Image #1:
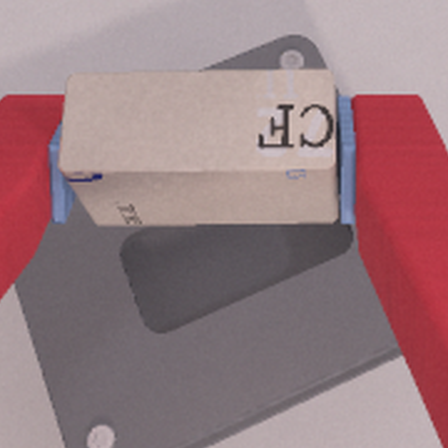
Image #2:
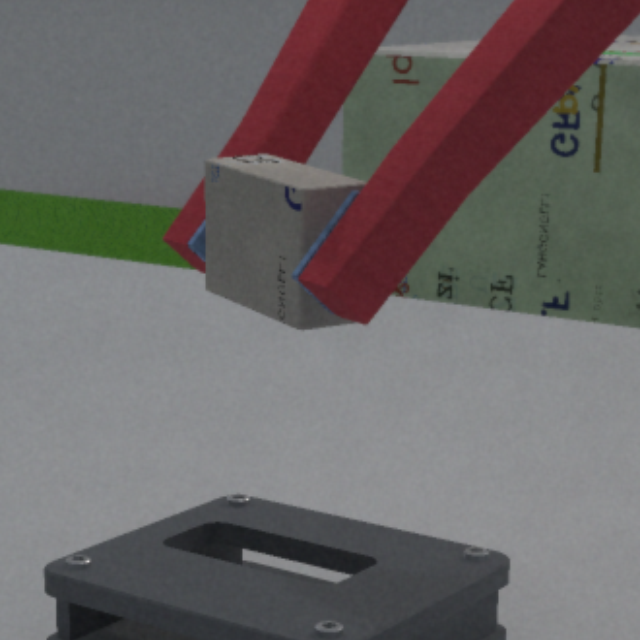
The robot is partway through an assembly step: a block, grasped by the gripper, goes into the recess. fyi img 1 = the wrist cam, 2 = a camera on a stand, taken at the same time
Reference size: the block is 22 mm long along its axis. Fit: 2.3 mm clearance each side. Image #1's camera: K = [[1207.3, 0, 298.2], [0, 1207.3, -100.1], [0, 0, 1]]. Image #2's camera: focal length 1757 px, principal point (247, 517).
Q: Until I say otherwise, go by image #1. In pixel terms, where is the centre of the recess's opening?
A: (237, 244)
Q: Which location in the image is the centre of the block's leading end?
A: (217, 178)
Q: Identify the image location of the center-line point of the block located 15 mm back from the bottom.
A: (204, 139)
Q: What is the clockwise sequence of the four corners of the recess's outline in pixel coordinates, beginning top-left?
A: (114, 241), (317, 154), (360, 246), (149, 340)
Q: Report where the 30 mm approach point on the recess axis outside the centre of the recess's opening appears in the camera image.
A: (227, 192)
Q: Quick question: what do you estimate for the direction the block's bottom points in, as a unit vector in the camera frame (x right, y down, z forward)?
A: [0.04, 0.51, 0.86]
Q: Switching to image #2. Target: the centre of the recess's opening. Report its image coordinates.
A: (268, 551)
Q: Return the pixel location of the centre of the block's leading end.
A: (281, 305)
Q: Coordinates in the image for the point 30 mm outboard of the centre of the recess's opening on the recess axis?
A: (269, 381)
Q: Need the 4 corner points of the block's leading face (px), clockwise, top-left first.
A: (202, 289), (265, 281), (366, 322), (299, 331)
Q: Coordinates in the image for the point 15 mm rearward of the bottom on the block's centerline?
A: (283, 214)
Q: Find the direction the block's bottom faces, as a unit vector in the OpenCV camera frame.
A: [-0.01, 0.94, 0.35]
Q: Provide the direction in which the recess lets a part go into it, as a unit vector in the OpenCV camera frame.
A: [0.00, 0.95, 0.30]
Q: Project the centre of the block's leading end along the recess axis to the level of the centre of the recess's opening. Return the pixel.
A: (279, 551)
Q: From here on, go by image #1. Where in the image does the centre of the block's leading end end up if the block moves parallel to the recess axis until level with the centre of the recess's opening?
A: (232, 255)
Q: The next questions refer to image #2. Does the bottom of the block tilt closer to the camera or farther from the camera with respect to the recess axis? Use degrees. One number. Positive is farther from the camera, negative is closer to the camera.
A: 3
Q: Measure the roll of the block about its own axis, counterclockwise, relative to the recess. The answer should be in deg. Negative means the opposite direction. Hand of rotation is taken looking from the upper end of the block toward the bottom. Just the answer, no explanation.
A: -24
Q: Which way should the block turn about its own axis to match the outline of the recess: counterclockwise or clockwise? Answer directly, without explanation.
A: Counterclockwise
